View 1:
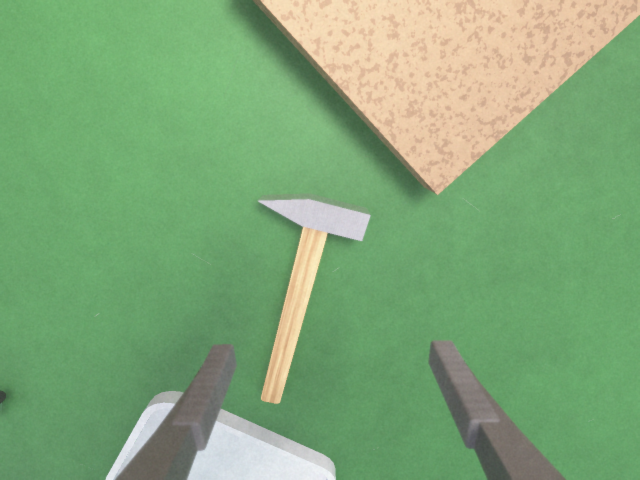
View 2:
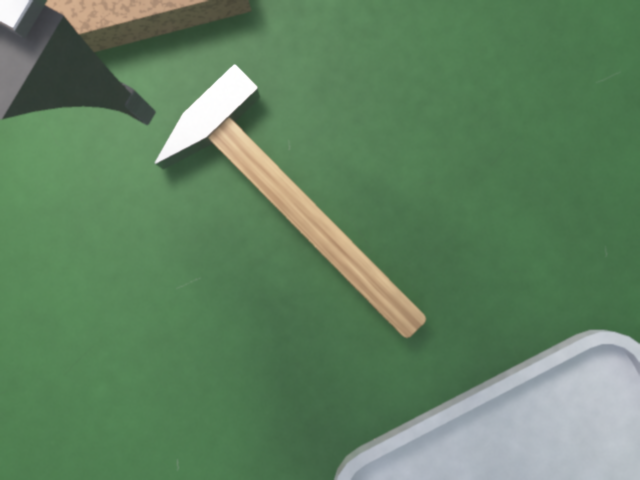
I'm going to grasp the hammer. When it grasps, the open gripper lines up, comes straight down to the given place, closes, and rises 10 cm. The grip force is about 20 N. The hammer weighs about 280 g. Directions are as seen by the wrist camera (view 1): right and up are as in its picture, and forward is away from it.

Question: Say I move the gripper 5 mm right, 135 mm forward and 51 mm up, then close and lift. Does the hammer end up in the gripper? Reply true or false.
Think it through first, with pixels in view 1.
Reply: Open fingertips: (288, 228) and (374, 226)
Their height above the table: 8 mm
Way in: clear.
The fingers overlap it by 14 mm from their tips.
Width at the pads: 50 mm
Once gripped, the pads press on it about 15° from head-on.
Weight: about 280 g
Center of mass: (318, 229), 11 mm horizontally from the middle of where it's gripped
The pads can hold that.
Answer: true

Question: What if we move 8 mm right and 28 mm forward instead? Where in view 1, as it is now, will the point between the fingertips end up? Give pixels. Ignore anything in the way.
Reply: (346, 329)

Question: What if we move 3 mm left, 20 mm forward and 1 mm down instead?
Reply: (322, 338)

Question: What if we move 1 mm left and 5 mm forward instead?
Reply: (327, 348)

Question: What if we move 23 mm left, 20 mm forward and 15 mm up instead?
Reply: (276, 300)

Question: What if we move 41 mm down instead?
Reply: (331, 468)

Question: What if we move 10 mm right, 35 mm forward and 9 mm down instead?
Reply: (348, 343)

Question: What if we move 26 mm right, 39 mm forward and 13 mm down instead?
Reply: (380, 349)

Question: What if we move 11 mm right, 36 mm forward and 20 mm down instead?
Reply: (351, 365)
